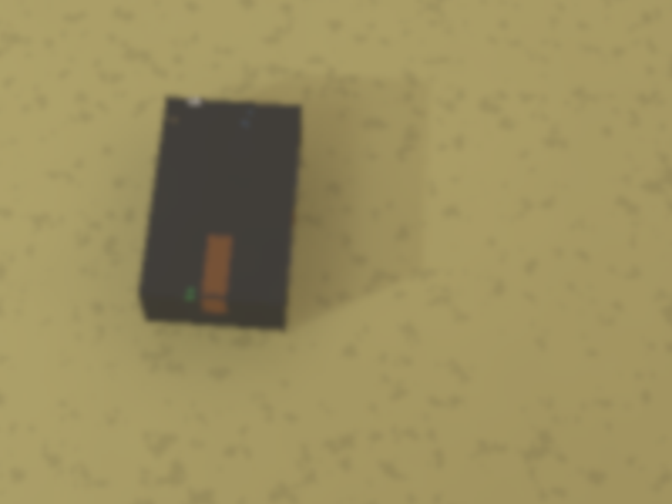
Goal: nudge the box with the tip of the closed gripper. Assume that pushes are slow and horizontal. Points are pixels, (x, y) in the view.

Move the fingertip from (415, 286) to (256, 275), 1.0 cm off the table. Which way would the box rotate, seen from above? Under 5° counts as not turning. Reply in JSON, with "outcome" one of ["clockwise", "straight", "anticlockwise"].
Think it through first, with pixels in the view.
In the view, it goes mostly left.
The center of mass is at (224, 211).
The push's line passes below the center of mass.
Pushing left, below the center of mass, turns it clockwise.
Answer: {"outcome": "clockwise"}
